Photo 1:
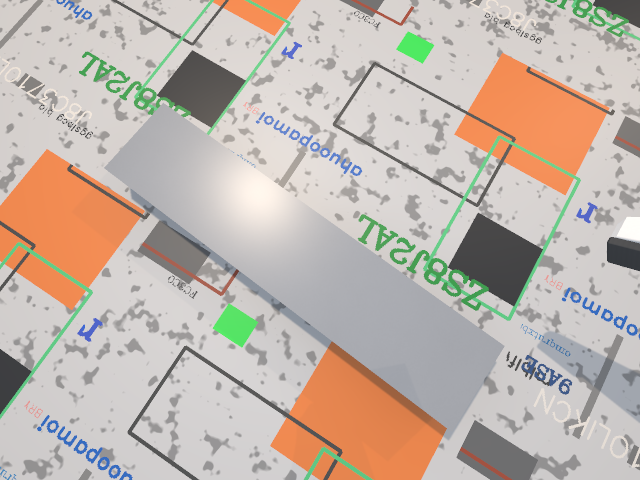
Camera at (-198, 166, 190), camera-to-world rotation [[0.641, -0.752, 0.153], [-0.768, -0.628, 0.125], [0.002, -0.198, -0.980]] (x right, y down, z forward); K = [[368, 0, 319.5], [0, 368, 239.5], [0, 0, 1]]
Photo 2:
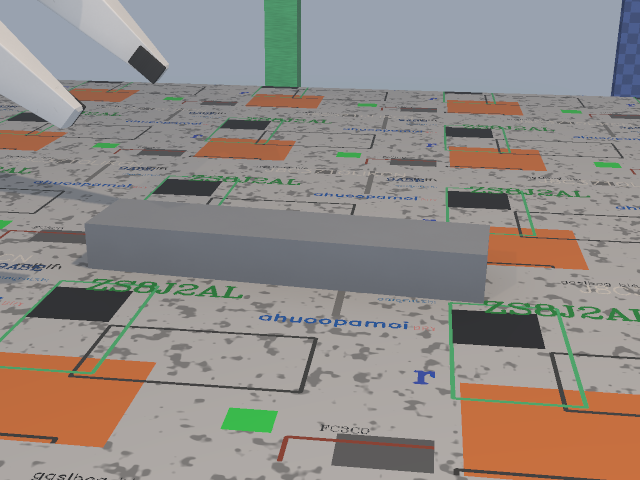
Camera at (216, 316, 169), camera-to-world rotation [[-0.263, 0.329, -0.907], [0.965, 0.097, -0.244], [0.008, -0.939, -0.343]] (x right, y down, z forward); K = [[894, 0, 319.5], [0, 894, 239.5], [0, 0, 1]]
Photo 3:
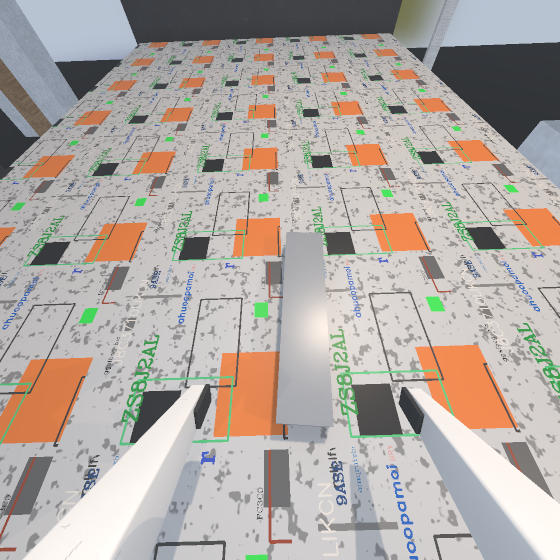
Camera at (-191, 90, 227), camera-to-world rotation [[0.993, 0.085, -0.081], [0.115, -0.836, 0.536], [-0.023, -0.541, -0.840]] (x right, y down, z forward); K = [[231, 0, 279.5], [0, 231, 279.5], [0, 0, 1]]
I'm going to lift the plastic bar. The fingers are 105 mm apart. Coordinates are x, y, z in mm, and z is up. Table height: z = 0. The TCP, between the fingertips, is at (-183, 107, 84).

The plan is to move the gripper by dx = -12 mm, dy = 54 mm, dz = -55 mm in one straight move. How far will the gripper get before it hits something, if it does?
All the way
